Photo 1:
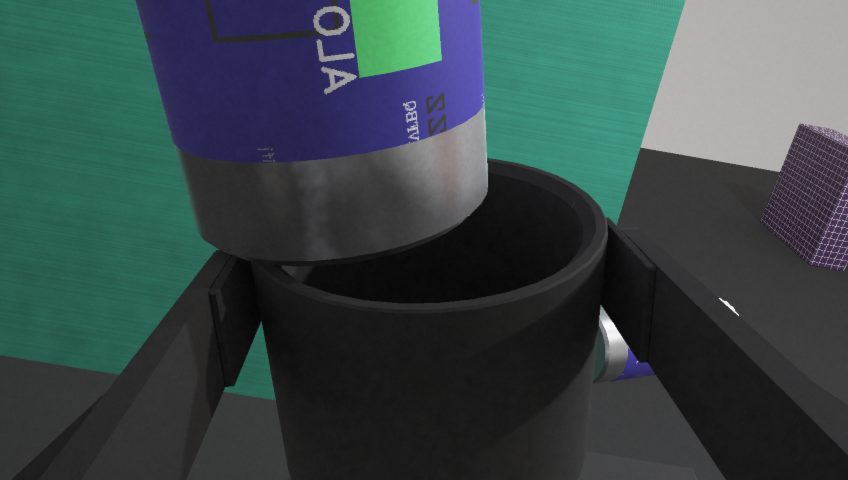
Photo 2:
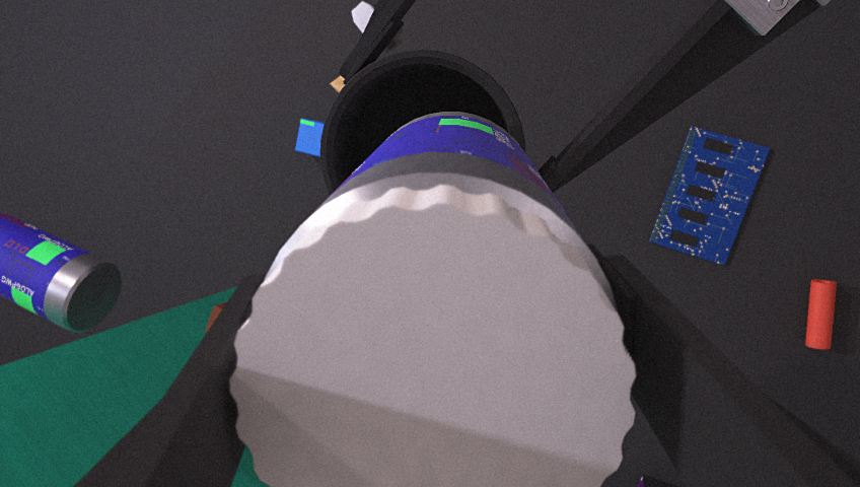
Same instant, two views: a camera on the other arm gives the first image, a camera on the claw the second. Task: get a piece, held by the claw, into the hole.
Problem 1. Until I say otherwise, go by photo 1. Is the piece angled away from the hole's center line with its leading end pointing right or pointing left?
right
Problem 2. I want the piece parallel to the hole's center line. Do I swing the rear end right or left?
right
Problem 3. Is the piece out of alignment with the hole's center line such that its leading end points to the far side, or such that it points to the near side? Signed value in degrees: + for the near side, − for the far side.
1.3
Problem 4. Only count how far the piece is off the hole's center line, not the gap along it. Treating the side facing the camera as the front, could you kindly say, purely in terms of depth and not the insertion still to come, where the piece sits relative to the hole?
Behind it
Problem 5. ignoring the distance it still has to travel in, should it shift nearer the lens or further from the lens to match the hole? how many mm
nearer the lens, 4.2 mm
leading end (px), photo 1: [344, 202]
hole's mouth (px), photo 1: [426, 214]
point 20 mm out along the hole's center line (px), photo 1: [422, 109]
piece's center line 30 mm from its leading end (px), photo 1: [320, 40]
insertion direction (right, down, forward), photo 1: [0.04, 0.89, 0.45]
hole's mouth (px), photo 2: [421, 157]
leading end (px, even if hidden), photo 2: [450, 198]
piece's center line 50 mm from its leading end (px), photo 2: [446, 238]
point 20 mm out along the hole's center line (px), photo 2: [415, 163]
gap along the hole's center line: 1.7 mm
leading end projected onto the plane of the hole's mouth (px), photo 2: [450, 197]
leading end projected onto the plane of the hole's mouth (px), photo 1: [345, 210]
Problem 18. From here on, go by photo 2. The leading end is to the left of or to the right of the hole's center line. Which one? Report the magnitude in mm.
right, 9.3 mm
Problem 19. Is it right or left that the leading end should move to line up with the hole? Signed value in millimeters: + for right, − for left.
-9.3
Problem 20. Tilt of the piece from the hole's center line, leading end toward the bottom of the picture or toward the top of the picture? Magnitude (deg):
up, 2.7°
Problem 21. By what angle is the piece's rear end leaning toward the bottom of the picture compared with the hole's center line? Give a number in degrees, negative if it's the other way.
2.7
